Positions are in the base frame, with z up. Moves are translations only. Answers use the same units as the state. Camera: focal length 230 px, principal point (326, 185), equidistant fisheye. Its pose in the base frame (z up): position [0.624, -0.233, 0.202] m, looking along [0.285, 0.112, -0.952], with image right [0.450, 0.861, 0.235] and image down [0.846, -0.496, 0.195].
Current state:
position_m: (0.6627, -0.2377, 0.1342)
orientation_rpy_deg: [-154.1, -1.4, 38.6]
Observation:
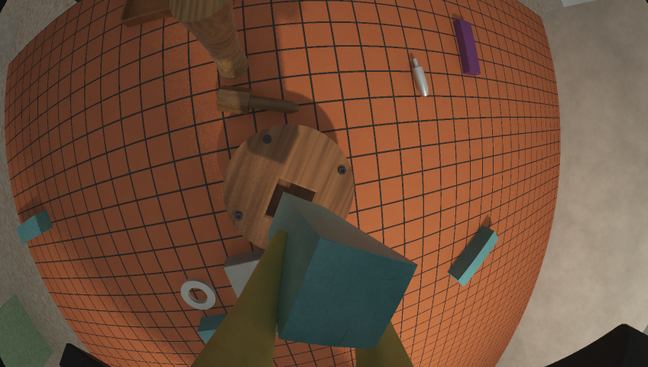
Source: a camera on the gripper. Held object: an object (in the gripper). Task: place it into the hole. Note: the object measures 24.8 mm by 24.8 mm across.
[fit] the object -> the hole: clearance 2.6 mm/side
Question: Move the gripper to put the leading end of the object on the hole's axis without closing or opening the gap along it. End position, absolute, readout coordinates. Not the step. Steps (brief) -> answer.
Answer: Now at (0.6627, -0.2377, 0.1342)
Move by (0.0035, -0.0012, 0.0000)
x: 0.6627 + 0.0035 = 0.6662
y: -0.2377 - 0.0012 = -0.2389
z: 0.1342 + 0.0000 = 0.1342
=> (0.6662, -0.2389, 0.1342)

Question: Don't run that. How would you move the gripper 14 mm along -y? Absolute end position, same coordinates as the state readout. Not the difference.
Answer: (0.6627, -0.2517, 0.1342)
